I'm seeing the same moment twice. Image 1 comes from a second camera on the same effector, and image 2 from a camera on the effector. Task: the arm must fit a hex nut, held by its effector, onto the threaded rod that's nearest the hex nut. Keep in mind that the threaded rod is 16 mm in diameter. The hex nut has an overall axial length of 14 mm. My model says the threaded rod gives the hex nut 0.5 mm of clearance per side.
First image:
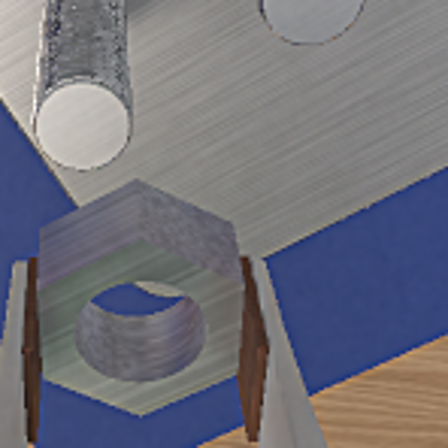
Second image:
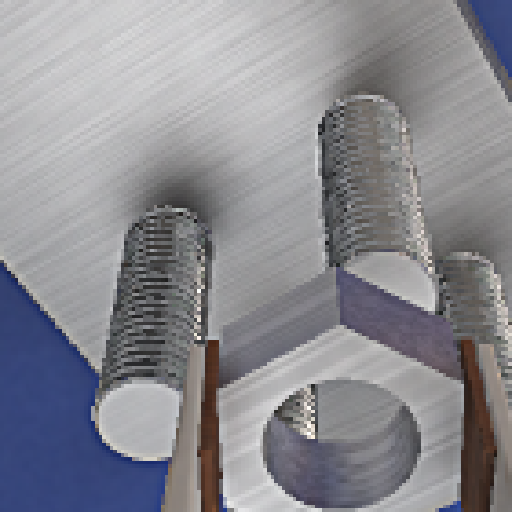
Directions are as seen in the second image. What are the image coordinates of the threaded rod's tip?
(382, 302)

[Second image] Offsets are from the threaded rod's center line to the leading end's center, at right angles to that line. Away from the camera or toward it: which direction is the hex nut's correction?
Away from the camera.

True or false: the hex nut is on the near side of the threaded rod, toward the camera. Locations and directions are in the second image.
True

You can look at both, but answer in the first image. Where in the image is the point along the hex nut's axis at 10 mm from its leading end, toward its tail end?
(139, 315)

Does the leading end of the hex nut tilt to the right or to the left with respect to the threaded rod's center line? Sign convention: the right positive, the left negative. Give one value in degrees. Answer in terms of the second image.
0

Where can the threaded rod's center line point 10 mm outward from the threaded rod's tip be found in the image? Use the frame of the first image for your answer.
(82, 156)

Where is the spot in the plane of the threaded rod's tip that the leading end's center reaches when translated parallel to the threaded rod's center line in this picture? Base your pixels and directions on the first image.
(129, 171)

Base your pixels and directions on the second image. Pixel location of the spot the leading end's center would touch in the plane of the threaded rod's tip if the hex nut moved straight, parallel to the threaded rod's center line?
(328, 253)

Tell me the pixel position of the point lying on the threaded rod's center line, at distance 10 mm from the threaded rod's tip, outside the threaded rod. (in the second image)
(387, 343)

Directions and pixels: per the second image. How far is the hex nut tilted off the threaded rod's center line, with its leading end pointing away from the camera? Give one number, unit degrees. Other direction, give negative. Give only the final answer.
5

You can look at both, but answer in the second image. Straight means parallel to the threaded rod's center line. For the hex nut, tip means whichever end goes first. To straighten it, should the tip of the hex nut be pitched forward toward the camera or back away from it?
The tip should be pitched forward toward the camera.

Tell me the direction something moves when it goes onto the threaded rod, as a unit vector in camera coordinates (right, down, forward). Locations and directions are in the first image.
[0.00, -0.58, 0.82]

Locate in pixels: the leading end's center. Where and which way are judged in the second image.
(336, 380)

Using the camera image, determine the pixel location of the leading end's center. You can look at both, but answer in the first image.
(136, 269)

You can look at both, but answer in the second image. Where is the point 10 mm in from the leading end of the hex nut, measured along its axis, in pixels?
(339, 428)

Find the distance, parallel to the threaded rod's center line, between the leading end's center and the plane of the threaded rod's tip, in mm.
28.7 mm

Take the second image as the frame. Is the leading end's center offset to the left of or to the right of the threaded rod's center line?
left

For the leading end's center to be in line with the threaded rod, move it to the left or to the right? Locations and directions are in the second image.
right

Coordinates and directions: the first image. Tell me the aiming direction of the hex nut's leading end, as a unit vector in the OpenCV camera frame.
[-0.01, -0.64, 0.77]

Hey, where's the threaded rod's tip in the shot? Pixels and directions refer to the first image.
(82, 127)

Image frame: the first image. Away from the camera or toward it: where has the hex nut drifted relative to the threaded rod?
Away from it

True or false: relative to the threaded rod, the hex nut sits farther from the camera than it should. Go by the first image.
True
